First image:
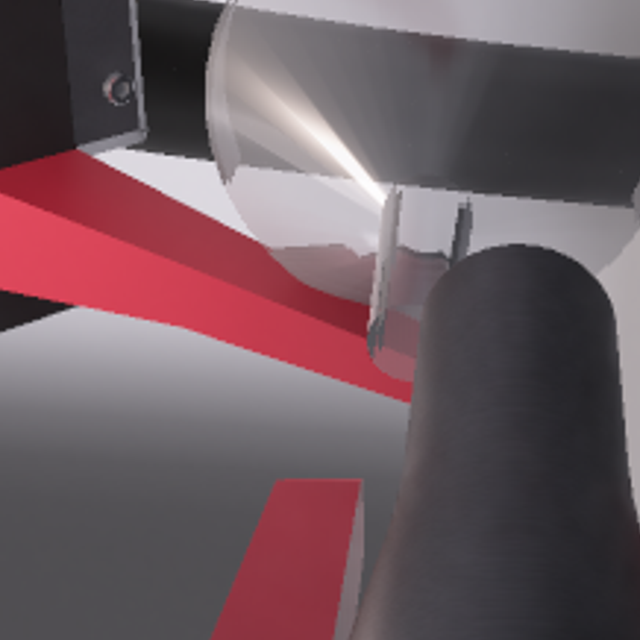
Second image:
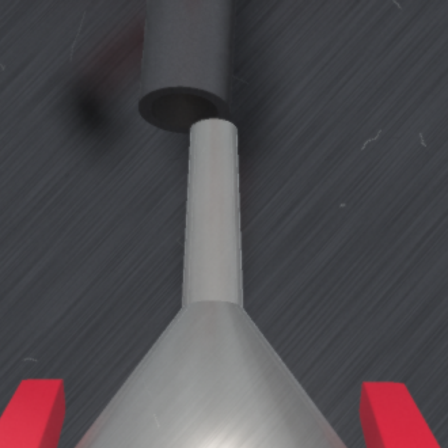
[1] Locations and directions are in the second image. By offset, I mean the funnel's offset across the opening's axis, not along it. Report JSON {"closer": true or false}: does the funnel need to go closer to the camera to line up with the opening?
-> {"closer": false}

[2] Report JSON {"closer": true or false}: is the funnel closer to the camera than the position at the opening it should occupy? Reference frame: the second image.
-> {"closer": true}

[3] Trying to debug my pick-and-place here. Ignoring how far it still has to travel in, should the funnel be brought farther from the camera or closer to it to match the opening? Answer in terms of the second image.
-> Farther

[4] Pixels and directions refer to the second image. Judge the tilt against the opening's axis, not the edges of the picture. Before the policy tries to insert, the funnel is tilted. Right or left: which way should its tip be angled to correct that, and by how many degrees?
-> Right, 2.7 degrees

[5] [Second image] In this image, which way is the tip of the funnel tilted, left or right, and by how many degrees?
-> Left, 2.7 degrees

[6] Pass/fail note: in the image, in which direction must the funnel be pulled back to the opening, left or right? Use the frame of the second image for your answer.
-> Left
